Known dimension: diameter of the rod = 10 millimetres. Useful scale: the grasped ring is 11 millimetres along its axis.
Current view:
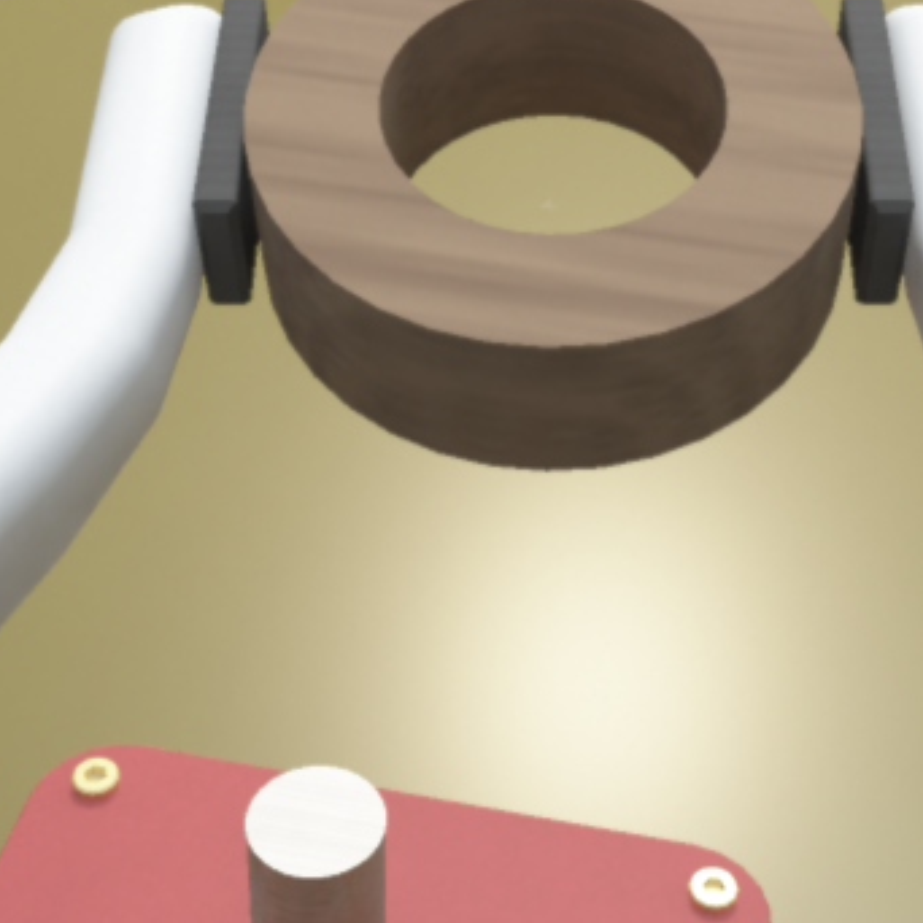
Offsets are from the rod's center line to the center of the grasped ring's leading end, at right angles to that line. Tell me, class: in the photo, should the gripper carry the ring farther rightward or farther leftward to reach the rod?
It should carry it farther leftward.
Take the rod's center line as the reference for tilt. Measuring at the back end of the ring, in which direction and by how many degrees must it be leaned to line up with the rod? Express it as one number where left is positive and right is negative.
-3°
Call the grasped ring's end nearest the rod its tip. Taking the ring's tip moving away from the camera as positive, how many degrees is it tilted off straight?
15°
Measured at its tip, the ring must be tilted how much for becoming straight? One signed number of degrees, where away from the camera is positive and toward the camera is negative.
-15°
